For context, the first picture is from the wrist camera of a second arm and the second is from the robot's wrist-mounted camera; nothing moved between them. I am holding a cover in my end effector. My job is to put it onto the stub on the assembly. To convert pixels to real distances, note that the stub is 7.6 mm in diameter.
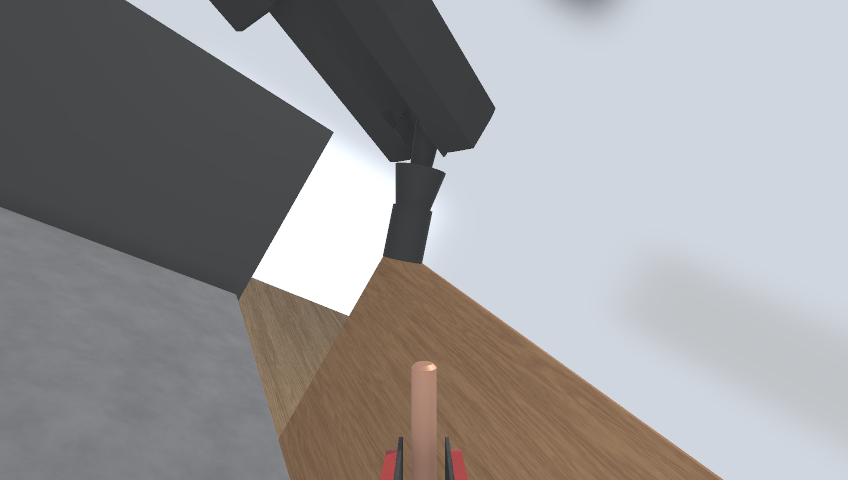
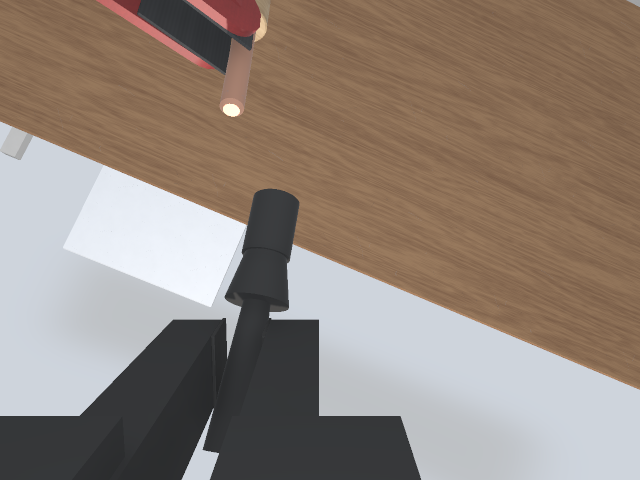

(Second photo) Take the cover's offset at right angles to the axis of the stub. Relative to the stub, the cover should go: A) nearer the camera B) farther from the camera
A

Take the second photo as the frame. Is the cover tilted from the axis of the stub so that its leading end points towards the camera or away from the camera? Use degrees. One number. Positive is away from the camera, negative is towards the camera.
-11

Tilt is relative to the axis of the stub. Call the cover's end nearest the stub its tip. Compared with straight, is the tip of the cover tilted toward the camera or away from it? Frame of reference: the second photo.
The tip is tilted 11° toward the camera.

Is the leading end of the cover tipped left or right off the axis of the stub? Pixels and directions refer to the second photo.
Right

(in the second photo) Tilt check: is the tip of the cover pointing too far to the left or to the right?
right
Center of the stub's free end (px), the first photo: (424, 363)
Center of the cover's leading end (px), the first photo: (402, 260)
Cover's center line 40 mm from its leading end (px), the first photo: (426, 140)
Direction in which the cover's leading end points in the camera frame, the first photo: [-0.20, 0.98, -0.01]
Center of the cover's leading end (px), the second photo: (276, 199)
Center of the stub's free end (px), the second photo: (231, 110)
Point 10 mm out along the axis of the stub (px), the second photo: (227, 133)
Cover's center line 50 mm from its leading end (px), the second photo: (242, 379)
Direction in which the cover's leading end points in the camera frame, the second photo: [0.14, -0.91, 0.39]
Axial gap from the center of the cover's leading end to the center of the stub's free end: 29.8 mm
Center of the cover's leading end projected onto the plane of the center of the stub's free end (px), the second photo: (283, 124)
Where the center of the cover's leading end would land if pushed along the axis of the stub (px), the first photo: (402, 349)

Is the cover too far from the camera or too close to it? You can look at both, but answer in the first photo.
Too far from the camera, by 15.3 mm.

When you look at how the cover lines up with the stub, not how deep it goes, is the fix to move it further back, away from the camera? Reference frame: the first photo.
No
